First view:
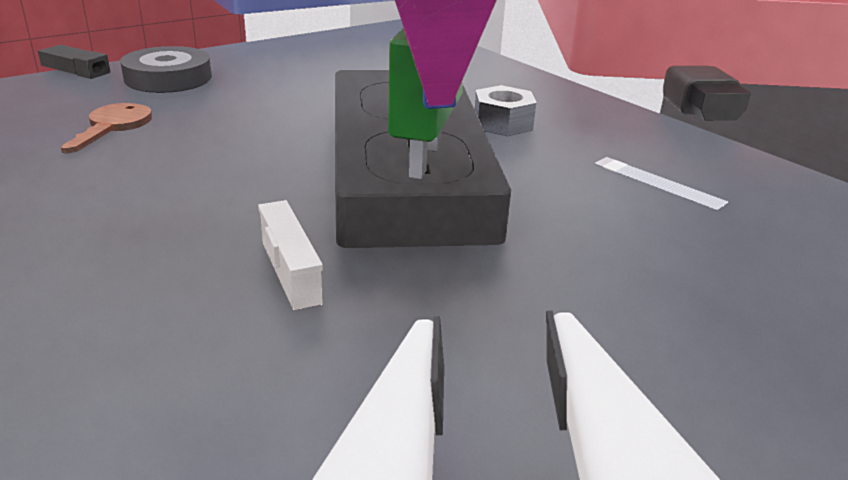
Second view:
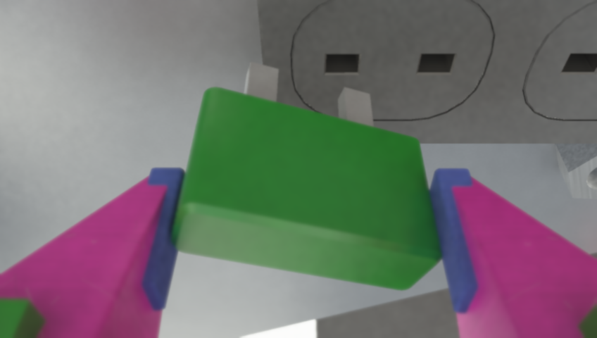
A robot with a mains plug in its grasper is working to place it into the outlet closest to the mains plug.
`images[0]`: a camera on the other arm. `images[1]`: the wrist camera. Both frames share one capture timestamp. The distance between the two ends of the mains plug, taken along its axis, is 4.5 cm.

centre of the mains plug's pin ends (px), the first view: (425, 161)
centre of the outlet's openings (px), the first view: (418, 155)
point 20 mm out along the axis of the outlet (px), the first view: (420, 100)
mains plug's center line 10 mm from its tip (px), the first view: (426, 132)
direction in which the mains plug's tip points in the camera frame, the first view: [-0.04, 0.86, 0.51]
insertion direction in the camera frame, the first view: [-0.04, 0.86, 0.51]
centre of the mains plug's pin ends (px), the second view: (309, 83)
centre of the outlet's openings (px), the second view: (389, 64)
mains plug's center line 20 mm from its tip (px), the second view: (308, 148)
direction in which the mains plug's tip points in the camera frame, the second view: [0.02, -0.76, 0.65]
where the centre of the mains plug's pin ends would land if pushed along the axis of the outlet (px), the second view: (309, 65)
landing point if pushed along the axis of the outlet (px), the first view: (424, 178)

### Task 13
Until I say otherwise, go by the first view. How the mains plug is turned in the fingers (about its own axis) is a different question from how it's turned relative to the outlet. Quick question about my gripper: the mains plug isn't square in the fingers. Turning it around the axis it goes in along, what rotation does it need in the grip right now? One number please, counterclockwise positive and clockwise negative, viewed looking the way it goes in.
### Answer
19°

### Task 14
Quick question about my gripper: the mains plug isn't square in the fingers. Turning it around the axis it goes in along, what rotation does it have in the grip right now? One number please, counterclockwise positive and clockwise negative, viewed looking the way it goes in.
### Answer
-19°

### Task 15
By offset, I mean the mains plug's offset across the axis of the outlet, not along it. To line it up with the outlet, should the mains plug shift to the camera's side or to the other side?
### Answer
the other side

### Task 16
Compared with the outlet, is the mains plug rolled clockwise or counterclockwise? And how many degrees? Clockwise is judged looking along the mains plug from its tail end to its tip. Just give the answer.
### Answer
19° clockwise

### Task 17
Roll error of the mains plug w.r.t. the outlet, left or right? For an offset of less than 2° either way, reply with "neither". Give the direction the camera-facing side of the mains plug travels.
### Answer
left
